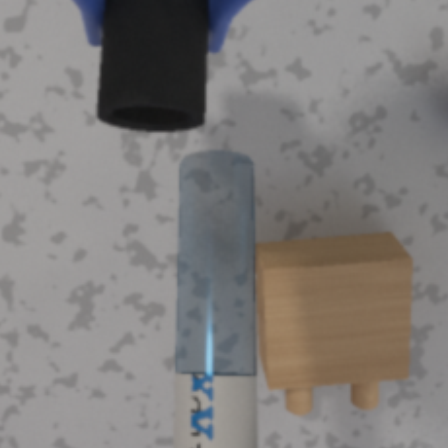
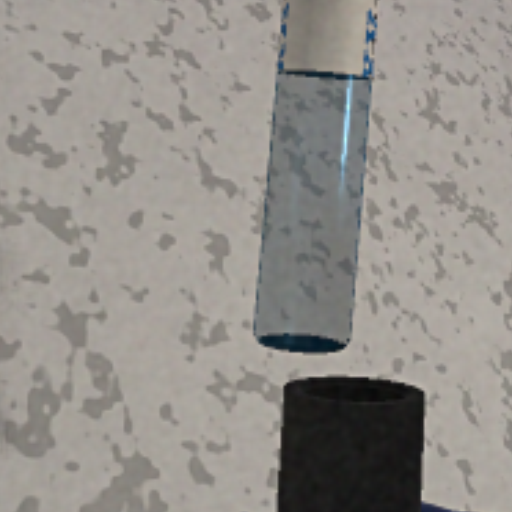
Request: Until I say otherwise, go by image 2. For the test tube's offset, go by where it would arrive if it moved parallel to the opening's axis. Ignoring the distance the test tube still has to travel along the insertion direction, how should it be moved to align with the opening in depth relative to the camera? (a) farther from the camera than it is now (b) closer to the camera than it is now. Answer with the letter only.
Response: a
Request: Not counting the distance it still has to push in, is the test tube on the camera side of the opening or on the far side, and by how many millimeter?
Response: On the camera side, 8.9 mm.
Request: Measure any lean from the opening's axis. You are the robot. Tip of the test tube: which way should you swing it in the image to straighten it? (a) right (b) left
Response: a
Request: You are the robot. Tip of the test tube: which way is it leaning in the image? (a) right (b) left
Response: b
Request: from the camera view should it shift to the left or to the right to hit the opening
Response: to the right
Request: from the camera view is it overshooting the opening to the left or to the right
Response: to the left
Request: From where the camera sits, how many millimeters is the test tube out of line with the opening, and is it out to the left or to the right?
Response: 7.2 mm, to the left
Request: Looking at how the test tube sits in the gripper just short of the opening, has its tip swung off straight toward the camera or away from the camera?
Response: Its tip has swung 3.4° away from the camera.
